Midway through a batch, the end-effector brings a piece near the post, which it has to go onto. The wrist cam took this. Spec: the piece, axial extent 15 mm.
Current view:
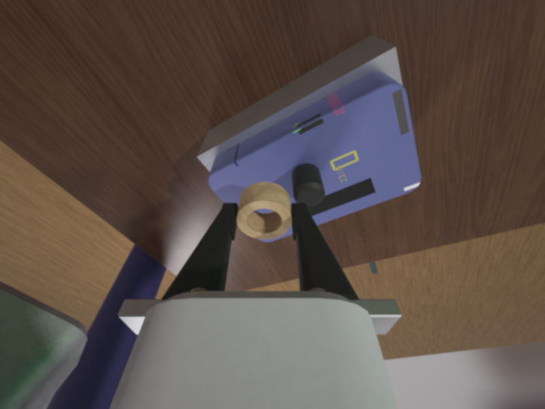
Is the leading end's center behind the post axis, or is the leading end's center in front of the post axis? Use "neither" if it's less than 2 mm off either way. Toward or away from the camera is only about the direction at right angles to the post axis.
neither
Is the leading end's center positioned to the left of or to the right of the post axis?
left
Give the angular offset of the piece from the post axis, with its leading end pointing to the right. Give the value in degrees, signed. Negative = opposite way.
0
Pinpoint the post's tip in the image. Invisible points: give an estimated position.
(309, 197)
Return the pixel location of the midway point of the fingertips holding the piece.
(264, 207)
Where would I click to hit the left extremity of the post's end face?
(297, 198)
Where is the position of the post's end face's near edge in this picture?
(309, 187)
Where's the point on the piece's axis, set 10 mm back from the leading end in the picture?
(264, 214)
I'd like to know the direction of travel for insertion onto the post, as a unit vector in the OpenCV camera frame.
[0.00, -0.67, 0.74]
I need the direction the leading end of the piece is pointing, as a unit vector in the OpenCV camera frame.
[0.00, -0.67, 0.74]
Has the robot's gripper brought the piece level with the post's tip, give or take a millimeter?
yes
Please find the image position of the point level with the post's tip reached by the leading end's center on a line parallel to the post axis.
(265, 201)
